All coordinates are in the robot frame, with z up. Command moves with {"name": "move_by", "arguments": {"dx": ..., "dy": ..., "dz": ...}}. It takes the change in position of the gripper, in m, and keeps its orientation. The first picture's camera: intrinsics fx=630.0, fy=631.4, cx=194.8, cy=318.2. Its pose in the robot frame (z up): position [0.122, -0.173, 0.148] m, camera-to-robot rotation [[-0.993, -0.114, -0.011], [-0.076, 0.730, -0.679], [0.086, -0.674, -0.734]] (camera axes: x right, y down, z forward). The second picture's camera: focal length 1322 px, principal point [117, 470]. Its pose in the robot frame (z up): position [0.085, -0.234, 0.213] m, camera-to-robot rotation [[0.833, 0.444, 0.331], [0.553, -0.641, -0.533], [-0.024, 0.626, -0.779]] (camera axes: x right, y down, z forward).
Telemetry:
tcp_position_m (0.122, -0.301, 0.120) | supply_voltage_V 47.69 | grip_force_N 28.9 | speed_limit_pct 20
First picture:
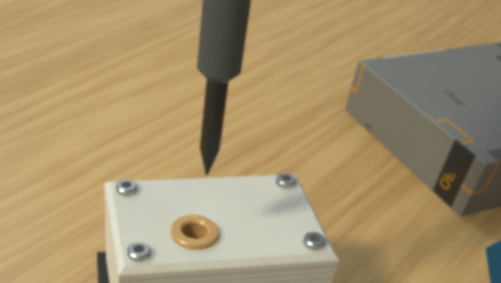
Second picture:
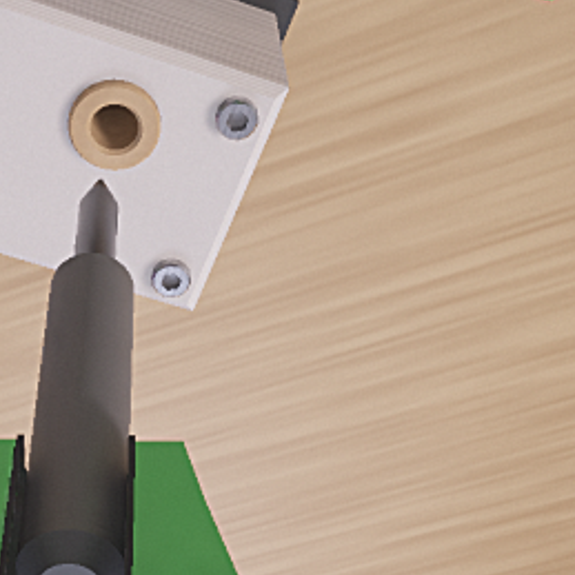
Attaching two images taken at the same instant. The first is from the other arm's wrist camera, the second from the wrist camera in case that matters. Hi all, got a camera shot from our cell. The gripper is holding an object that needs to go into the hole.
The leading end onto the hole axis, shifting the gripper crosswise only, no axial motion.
{"name": "move_by", "arguments": {"dx": 0.001, "dy": 0.000, "dz": 0.000}}
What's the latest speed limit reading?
20%
